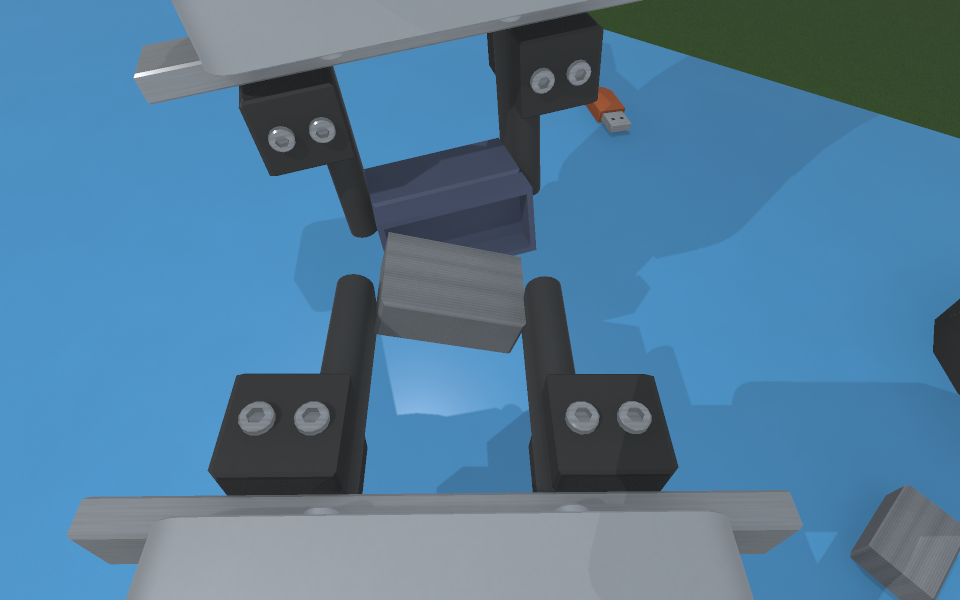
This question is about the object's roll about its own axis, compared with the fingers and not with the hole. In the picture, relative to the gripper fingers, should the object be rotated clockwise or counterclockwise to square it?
It should be rotated counterclockwise.

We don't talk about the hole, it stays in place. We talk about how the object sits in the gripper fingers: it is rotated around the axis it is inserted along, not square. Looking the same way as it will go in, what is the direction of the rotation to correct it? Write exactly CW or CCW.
CCW

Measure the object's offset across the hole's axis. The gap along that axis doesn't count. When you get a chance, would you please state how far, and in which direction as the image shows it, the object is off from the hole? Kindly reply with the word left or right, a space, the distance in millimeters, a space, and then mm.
left 4.0 mm

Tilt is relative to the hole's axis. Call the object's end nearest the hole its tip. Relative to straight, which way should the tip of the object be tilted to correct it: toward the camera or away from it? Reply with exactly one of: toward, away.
away

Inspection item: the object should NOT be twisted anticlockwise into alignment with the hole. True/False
False

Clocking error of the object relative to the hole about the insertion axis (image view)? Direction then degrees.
CW 22 deg

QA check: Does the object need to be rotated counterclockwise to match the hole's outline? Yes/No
Yes

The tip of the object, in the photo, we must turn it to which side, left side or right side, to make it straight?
left

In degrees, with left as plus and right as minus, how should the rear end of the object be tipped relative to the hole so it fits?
-15°

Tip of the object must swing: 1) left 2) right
1
